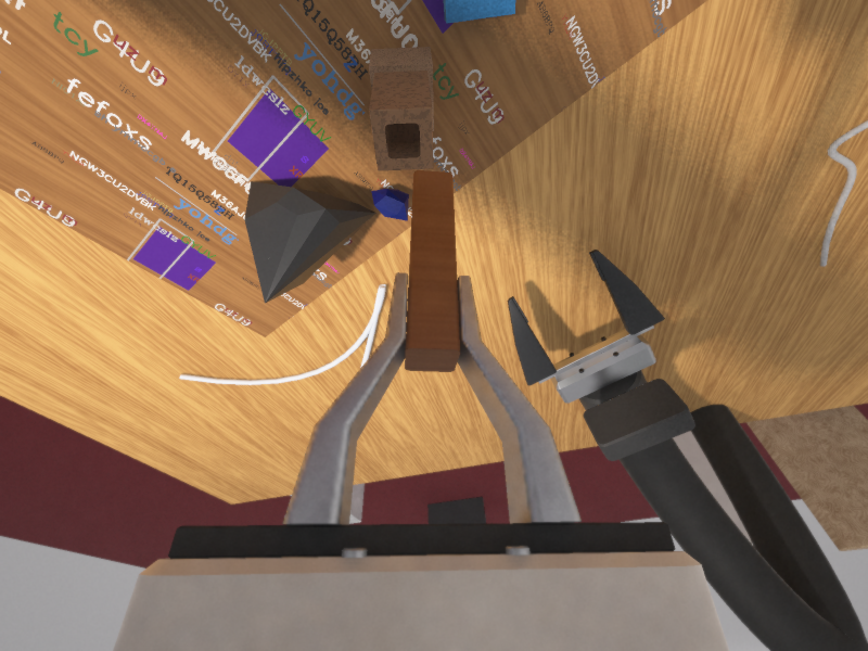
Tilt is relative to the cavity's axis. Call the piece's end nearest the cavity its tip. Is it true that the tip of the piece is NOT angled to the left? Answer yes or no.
yes

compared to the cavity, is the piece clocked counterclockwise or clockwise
clockwise

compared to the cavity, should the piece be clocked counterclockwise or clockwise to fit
counterclockwise

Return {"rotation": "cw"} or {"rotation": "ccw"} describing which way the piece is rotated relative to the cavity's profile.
{"rotation": "cw"}

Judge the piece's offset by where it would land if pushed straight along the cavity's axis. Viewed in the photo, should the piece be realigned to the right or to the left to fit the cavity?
Left

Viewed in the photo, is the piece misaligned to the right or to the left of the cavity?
Right

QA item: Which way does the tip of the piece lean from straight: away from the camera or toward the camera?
The tip leans 8° toward the camera.

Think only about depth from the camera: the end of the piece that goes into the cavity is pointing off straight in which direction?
Toward the camera

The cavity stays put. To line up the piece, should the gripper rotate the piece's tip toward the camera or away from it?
Rotate the tip 8° away from the camera.
